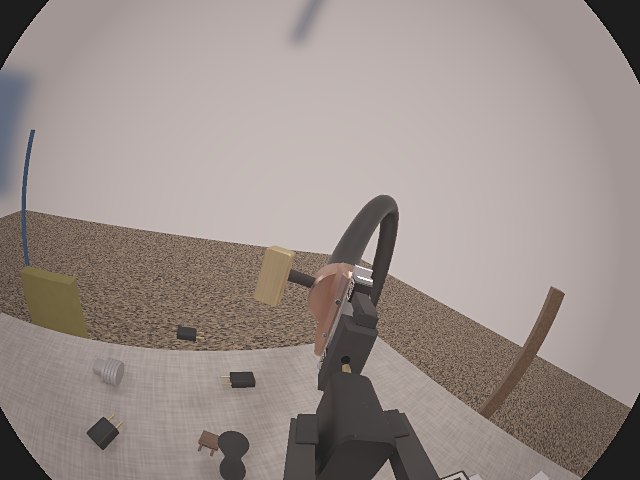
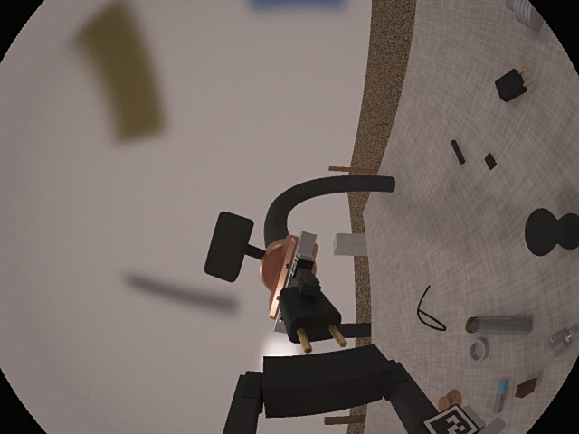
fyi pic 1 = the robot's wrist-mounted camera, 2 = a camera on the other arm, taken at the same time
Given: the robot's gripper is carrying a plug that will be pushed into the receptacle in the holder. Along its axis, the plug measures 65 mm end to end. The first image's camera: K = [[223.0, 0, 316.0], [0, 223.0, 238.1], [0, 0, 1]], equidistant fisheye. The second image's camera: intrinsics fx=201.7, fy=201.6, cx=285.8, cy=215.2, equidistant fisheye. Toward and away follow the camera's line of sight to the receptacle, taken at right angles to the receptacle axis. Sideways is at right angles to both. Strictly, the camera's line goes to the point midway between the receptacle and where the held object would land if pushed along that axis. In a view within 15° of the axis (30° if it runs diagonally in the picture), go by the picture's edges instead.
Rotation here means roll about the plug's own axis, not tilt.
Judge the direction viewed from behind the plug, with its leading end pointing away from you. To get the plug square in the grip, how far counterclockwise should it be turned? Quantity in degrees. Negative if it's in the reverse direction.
15
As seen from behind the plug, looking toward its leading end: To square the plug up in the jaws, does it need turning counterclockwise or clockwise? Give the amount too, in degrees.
15 deg counterclockwise
